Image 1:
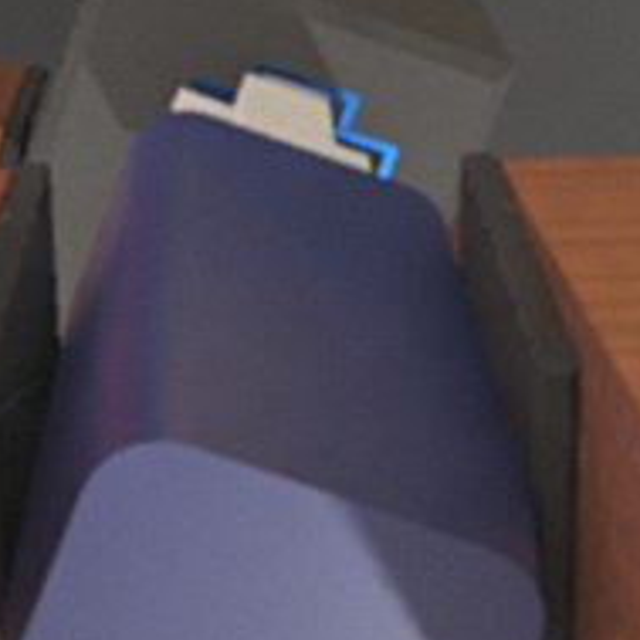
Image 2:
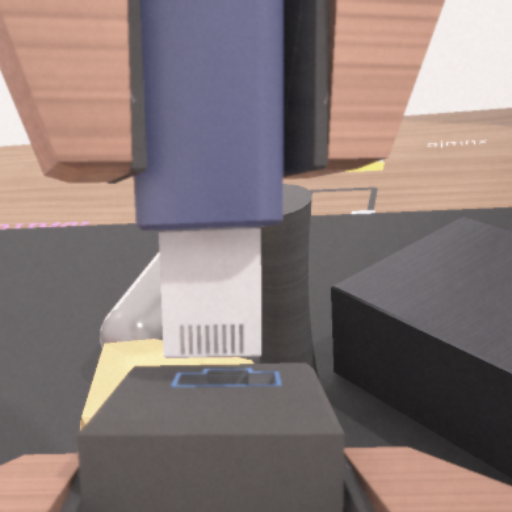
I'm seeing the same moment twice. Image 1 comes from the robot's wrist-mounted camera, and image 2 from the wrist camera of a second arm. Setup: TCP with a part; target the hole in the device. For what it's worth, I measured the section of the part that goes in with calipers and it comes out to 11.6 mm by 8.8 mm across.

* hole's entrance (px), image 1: (273, 172)
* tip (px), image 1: (253, 171)
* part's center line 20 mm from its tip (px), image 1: (257, 315)
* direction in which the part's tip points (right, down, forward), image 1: [0.03, -0.26, 0.97]
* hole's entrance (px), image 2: (226, 379)
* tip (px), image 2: (213, 353)
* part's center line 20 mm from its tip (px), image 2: (210, 183)
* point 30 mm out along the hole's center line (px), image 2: (221, 119)
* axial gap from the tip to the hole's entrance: 3.1 mm
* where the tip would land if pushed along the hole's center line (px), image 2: (214, 378)
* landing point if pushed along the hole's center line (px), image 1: (253, 153)
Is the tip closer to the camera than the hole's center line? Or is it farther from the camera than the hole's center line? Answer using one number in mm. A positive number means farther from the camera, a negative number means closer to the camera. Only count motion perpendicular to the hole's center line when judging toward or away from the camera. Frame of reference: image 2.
+0.8
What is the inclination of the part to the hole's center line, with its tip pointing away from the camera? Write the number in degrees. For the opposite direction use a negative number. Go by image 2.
0
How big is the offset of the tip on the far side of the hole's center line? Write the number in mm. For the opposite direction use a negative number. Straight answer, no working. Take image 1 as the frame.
-1.3
